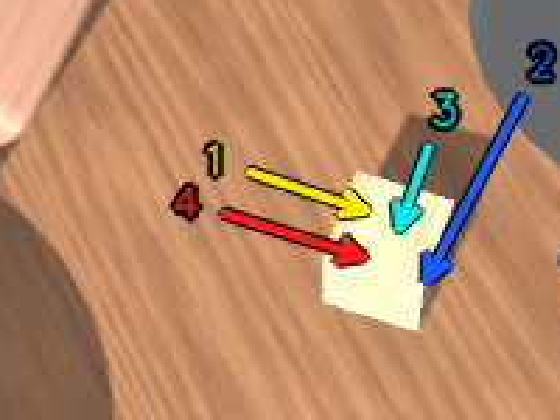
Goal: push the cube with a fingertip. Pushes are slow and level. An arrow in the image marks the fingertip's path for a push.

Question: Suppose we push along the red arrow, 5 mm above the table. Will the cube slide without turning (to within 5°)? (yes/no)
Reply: yes
